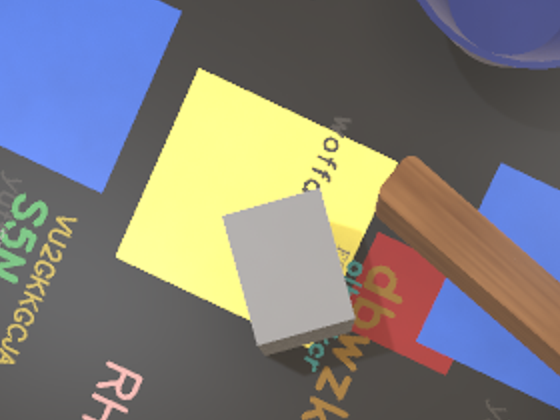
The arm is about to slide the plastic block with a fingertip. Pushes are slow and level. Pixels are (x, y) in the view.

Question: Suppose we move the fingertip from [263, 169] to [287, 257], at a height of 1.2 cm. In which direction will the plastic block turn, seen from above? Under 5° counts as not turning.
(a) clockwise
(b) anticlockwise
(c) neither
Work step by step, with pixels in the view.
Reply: In the view, it goes mostly down.
The center of mass is at [290, 277]. Projected to the push's height, it's at [291, 281].
The push's line passes through the center of mass.
Pushing down, through the center of mass, slides it with almost no turn.
Answer: c
